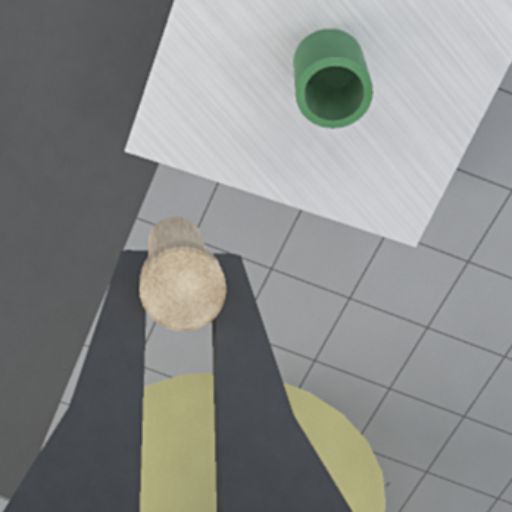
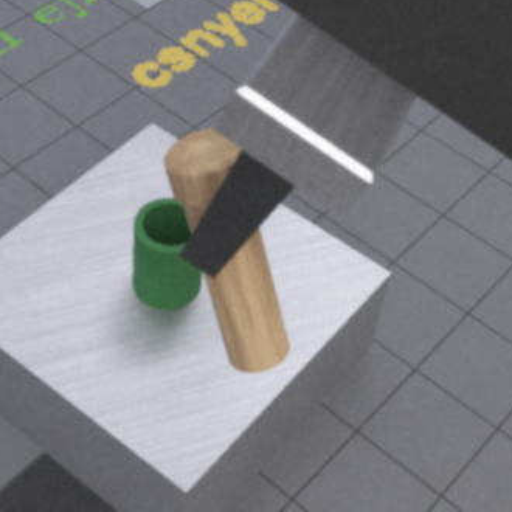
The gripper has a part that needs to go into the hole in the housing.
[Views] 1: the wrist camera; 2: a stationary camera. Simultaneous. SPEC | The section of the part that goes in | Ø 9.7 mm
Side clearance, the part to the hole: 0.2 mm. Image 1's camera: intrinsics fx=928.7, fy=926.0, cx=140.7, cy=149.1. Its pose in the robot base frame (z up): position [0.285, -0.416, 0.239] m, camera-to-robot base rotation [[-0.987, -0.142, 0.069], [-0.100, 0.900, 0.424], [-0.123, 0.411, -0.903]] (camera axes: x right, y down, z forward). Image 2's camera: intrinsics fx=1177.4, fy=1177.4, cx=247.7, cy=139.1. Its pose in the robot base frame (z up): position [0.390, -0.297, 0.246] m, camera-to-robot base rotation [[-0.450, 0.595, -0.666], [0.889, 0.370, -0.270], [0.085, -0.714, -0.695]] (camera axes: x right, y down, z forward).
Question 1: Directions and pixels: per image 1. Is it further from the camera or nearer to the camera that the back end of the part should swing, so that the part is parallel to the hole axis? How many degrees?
Further, 20.6°
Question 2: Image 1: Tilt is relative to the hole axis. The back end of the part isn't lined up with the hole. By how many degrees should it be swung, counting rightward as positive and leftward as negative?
-6.6°
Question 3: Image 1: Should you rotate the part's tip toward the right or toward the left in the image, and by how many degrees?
Toward the right, 6.6°
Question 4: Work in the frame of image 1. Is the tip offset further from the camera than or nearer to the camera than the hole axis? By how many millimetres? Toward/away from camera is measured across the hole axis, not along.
Further, 25 mm
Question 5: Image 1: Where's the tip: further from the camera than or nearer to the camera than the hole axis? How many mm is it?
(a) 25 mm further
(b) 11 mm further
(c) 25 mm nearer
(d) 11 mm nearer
a
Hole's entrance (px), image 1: (334, 93)
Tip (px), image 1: (175, 243)
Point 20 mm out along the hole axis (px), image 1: (342, 140)
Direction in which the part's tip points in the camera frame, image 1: [0.01, -0.07, 1.00]
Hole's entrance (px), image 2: (170, 224)
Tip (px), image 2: (258, 351)
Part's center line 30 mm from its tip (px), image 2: (215, 191)
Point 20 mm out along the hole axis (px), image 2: (175, 144)
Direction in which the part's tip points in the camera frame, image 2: [0.21, 0.84, 0.50]
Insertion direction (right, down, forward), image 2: [-0.09, 0.71, 0.70]
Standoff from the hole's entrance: 10 mm
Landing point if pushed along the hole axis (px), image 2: (253, 386)
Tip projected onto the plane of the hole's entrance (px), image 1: (179, 217)
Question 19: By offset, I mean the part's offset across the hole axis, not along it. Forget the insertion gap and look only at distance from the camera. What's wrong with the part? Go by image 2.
Too close to the camera.
